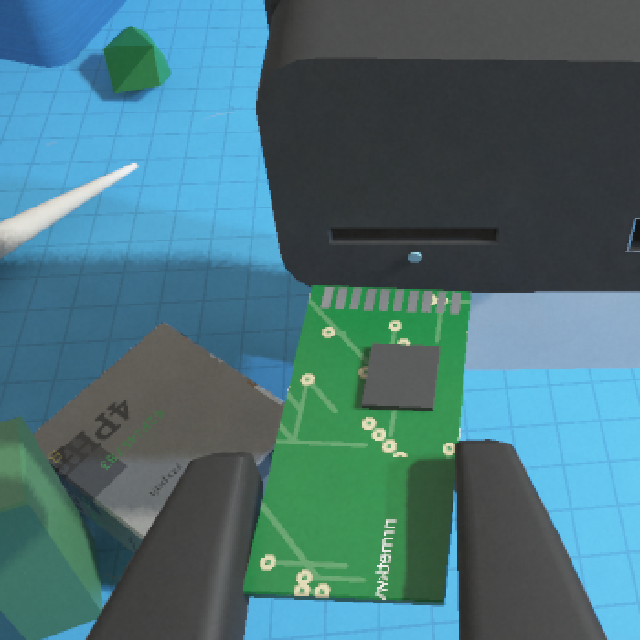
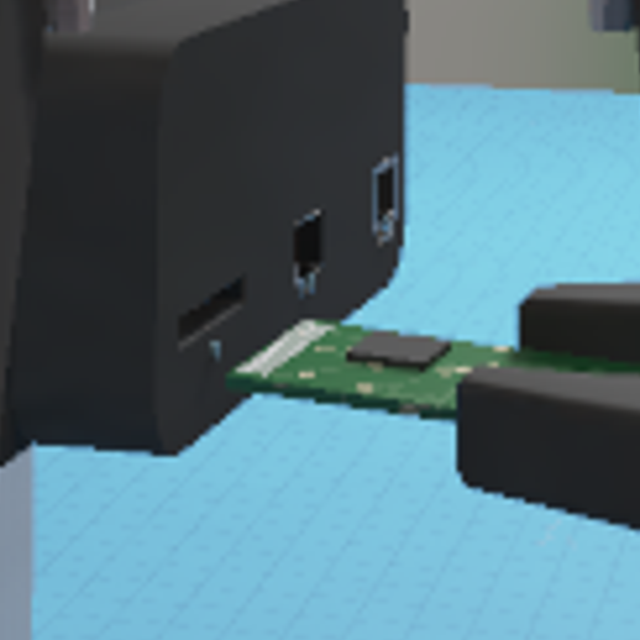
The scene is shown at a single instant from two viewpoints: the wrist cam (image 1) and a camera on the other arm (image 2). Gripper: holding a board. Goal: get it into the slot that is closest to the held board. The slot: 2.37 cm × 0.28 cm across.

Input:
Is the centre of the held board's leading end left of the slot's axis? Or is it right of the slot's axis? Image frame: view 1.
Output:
left
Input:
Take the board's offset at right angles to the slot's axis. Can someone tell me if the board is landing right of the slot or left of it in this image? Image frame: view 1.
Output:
It's landing left of it.
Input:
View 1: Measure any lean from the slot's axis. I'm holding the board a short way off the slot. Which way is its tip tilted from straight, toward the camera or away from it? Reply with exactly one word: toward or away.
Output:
toward
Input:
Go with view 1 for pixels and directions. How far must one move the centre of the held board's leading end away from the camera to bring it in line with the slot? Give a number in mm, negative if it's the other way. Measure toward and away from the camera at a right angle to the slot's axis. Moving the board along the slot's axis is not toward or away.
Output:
-3.6
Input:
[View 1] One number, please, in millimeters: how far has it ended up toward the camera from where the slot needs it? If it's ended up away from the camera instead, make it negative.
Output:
-3.6 mm
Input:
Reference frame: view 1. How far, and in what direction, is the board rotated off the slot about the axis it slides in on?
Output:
3.3 degrees counterclockwise
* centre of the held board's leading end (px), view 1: [392, 290]
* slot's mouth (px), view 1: [414, 236]
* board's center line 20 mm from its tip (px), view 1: [372, 417]
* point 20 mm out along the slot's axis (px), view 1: [413, 351]
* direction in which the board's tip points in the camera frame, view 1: [0.04, -0.74, 0.67]
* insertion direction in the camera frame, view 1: [-0.06, -0.72, 0.69]
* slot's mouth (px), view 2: [213, 310]
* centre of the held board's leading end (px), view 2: [266, 352]
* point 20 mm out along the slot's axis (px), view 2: [384, 323]
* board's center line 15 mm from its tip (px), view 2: [391, 370]
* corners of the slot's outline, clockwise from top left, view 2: [179, 321], [246, 276], [245, 300], [179, 346]
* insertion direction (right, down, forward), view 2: [-0.96, -0.01, 0.27]
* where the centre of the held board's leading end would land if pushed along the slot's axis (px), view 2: [204, 347]
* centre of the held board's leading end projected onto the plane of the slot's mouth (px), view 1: [393, 251]
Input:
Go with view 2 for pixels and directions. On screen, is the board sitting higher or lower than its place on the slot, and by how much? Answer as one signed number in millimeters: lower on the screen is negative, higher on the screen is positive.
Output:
-4.2 mm
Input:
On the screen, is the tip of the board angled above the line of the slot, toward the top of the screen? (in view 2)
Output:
Yes
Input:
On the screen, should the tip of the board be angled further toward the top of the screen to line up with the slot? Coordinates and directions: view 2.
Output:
No
